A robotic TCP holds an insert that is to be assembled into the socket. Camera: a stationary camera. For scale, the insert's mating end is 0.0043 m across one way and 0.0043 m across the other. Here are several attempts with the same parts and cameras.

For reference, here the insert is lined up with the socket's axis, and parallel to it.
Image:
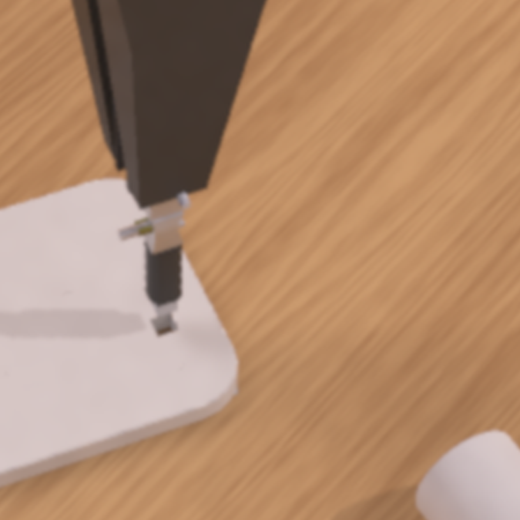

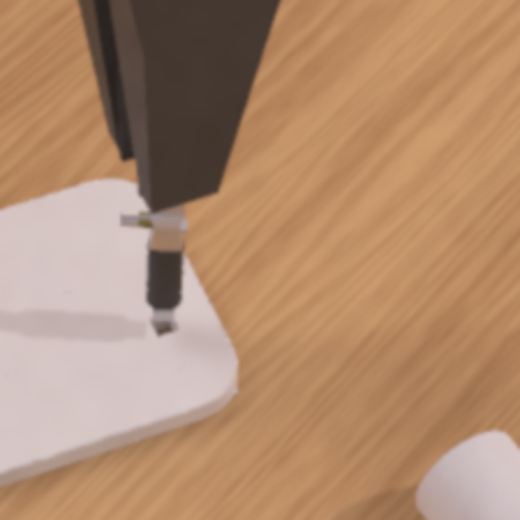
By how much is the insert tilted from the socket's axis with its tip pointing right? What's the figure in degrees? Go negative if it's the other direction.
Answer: -2
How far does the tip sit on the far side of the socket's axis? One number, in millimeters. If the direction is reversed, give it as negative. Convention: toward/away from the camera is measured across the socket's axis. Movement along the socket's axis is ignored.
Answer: -1.5
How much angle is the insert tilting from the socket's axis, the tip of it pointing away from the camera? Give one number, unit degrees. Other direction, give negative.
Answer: -4

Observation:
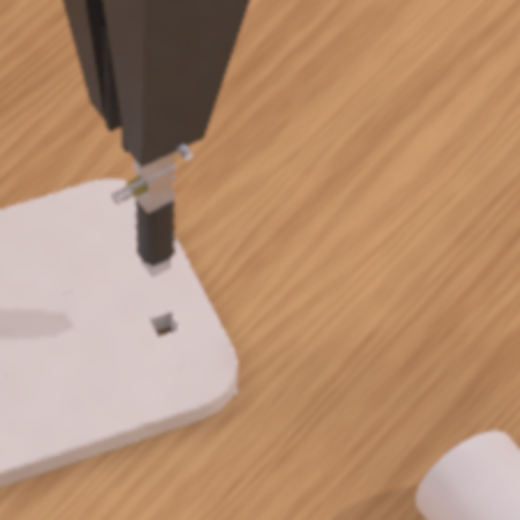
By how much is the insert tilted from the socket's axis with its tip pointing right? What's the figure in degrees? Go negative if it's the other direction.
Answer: 0
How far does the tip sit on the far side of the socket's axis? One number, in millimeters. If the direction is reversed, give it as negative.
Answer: -0.1
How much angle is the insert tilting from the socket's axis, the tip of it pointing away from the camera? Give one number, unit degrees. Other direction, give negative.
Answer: 0

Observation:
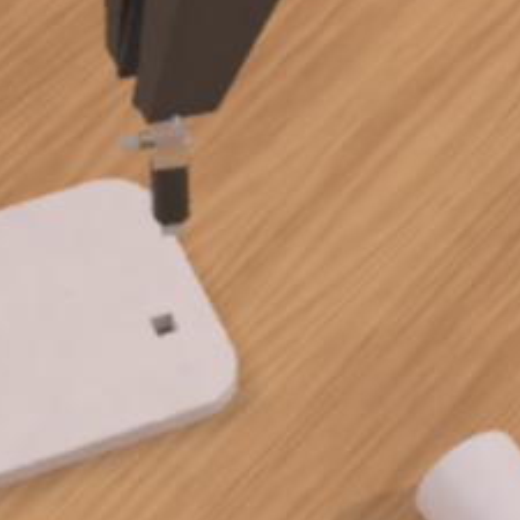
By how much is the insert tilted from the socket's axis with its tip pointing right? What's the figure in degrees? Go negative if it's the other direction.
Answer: +1
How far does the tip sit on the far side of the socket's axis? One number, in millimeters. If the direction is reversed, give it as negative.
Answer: -5.4
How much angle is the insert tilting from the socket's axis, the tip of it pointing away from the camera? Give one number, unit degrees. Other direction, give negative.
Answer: +2

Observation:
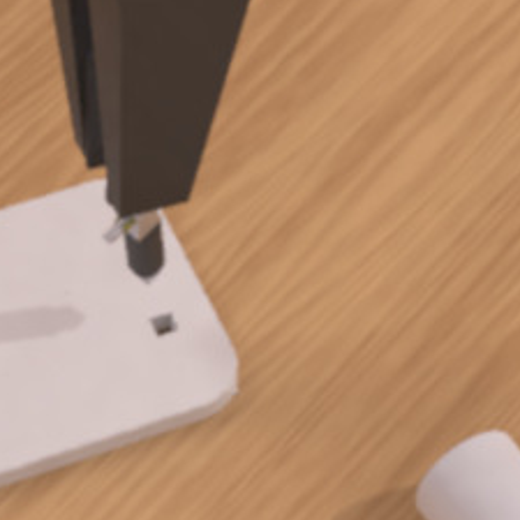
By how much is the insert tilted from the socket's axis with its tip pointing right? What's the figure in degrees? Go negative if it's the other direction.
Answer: +3
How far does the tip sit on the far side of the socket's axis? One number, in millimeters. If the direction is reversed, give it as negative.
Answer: +1.7
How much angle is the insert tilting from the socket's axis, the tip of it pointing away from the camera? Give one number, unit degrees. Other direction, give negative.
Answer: +11
